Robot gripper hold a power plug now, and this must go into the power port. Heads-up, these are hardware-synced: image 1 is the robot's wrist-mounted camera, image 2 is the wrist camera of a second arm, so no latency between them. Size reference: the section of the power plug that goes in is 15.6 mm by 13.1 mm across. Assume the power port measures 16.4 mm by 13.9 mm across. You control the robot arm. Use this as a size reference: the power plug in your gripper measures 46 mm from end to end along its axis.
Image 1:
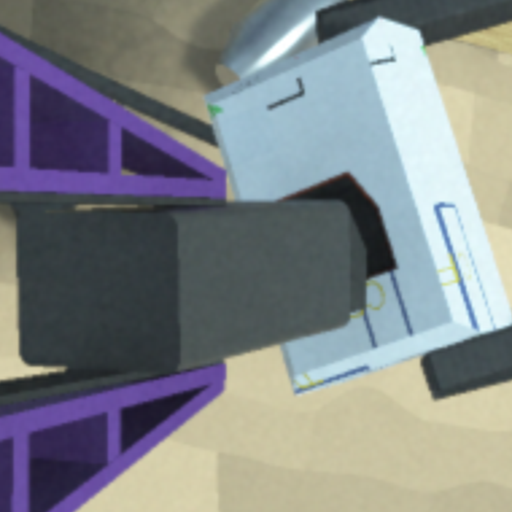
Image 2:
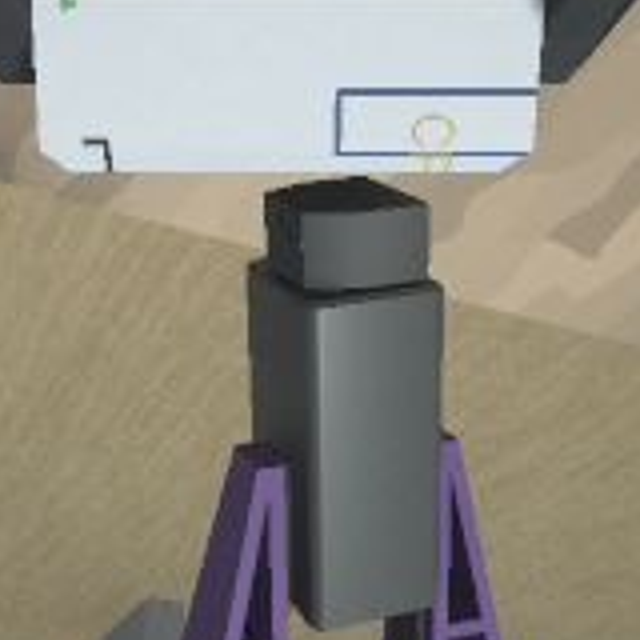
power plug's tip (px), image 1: [313, 258]
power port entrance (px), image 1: [327, 237]
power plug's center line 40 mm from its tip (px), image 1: [133, 285]
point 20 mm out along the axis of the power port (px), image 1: [252, 239]
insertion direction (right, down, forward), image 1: [0.37, 0.00, 0.93]
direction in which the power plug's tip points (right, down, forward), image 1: [0.37, -0.04, 0.93]
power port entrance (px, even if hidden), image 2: [314, 146]
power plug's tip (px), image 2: [339, 194]
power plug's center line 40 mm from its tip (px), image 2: [343, 530]
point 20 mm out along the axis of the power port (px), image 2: [311, 329]
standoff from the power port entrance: 5.1 mm
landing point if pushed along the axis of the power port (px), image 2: [340, 146]
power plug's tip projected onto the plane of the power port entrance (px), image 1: [331, 257]
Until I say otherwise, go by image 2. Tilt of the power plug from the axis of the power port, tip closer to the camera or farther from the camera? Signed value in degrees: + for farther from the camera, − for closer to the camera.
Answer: -1
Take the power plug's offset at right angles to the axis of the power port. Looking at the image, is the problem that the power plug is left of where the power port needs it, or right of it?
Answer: It's right of it.
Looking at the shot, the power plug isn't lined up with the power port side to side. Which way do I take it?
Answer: Left
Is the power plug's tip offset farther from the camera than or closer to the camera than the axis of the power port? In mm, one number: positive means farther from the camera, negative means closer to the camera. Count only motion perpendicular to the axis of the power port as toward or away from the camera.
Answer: 0.5
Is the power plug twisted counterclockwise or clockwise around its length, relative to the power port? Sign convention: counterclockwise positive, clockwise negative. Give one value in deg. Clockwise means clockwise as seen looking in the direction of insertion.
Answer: -20
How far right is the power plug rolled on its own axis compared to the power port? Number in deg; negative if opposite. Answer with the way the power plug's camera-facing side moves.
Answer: 20
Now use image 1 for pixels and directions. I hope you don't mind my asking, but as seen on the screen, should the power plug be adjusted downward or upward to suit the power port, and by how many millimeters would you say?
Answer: Upward, 2.7 mm
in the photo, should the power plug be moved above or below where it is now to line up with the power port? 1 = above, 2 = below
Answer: 1
